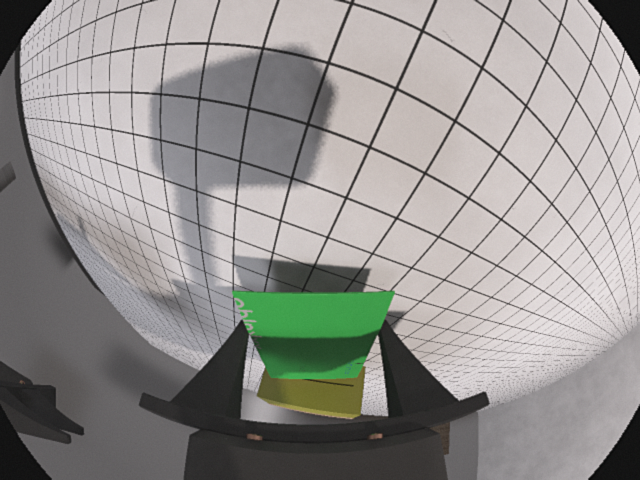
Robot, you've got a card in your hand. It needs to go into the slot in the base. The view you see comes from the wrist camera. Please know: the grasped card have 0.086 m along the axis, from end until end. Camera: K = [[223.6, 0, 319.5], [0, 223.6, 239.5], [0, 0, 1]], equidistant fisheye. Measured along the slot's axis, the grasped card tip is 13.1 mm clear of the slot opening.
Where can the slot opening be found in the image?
(313, 380)

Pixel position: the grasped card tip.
(313, 378)

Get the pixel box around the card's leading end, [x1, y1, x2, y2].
[273, 376, 354, 378]

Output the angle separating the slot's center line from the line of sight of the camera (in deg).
13 degrees

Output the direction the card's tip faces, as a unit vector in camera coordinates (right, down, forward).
[-0.02, 0.80, 0.59]

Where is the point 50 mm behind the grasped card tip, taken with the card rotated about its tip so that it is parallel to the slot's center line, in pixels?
(310, 353)

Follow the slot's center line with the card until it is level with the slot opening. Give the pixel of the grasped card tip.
(314, 382)

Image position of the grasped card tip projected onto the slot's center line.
(313, 376)

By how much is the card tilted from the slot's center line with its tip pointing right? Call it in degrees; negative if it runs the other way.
-1

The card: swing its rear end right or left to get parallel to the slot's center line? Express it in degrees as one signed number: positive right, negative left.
-1

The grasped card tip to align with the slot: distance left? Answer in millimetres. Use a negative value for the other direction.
0

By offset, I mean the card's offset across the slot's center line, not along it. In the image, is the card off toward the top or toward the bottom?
Bottom

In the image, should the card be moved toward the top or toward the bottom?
Top

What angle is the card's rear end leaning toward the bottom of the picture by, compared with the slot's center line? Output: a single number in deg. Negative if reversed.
-5

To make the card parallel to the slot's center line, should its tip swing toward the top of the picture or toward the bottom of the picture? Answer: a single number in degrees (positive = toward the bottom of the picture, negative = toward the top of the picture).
-5

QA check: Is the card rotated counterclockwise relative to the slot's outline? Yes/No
Yes

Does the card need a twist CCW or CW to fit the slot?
It needs an 11° twist CW.

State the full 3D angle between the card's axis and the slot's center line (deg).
5 degrees

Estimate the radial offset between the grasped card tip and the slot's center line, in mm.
2 mm
